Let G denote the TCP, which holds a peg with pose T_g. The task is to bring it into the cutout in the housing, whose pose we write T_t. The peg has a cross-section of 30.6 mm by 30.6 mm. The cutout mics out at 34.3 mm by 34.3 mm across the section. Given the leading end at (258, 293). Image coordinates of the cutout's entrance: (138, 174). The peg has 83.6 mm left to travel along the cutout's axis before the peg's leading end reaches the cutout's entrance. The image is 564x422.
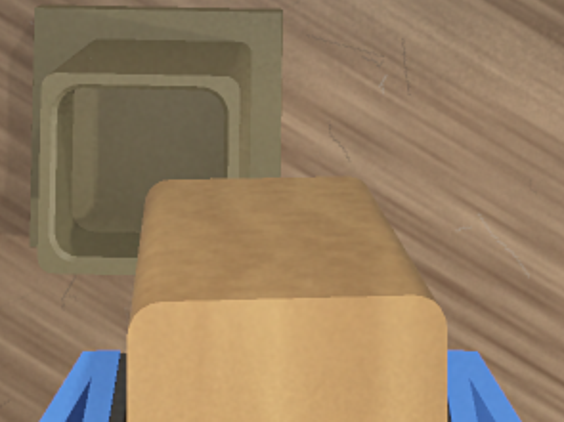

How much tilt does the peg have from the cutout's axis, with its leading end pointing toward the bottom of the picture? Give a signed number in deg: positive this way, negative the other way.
1

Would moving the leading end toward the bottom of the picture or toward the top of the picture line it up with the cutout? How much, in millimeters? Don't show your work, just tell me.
Down, 4.8 mm

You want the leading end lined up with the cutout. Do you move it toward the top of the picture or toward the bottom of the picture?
Down

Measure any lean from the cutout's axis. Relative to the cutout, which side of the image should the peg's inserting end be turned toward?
Right

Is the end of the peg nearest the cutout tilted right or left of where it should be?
left

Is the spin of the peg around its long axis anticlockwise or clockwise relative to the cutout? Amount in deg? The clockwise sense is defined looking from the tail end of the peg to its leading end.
Anticlockwise, 1 deg

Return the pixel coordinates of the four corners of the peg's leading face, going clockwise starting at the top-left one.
(144, 180), (371, 176), (372, 404), (143, 412)

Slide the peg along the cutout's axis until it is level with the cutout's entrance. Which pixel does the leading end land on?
(275, 151)
